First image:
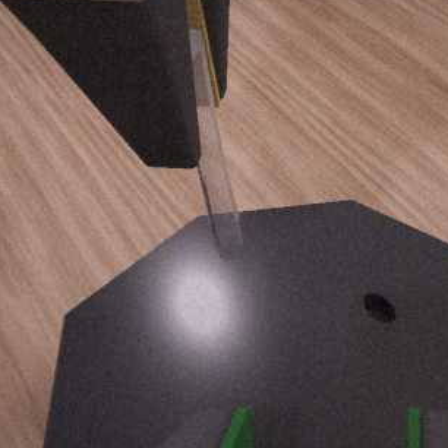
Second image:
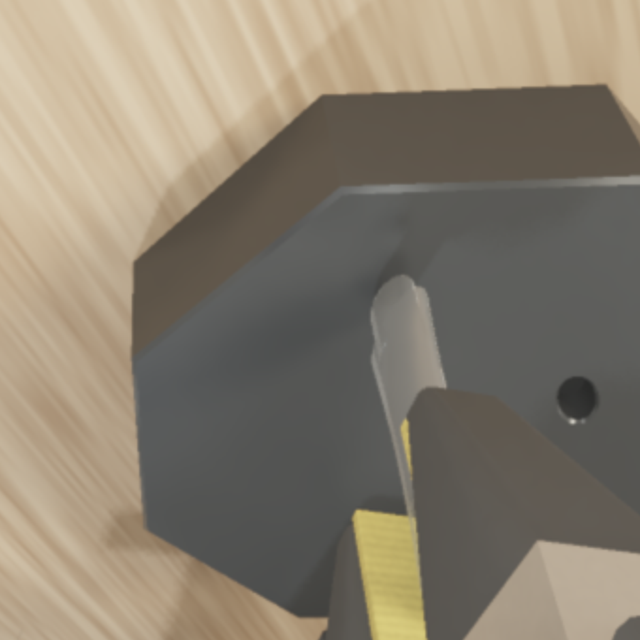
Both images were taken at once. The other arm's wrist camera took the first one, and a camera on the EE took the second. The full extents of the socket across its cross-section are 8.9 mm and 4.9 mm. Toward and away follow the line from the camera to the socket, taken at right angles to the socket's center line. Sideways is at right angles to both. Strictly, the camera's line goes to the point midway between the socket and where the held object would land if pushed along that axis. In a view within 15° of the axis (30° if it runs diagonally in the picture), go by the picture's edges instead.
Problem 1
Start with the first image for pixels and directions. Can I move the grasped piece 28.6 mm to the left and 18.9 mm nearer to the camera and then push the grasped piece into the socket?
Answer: Not yet. That move goes the wrong way. Roll the grasped piece 36.3° anticlockwise, as seen from its tail end. Shift the grasped piece 28.6 mm to the right and 18.9 mm nearer to the camera. Then push it straight in.
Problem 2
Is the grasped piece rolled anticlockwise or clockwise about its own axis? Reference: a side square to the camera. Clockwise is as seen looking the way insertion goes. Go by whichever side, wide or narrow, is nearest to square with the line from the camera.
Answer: clockwise
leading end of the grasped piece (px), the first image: (230, 247)
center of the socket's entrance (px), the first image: (379, 306)
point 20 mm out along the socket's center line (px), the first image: (381, 232)
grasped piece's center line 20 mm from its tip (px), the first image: (212, 168)
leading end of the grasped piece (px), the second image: (392, 301)
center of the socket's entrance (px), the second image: (577, 400)
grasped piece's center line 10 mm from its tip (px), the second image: (405, 357)
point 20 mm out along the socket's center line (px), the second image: (620, 514)
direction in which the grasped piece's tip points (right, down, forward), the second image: [0.00, -0.73, 0.68]
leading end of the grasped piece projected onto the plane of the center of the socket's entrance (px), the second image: (389, 289)
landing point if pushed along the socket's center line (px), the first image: (232, 254)
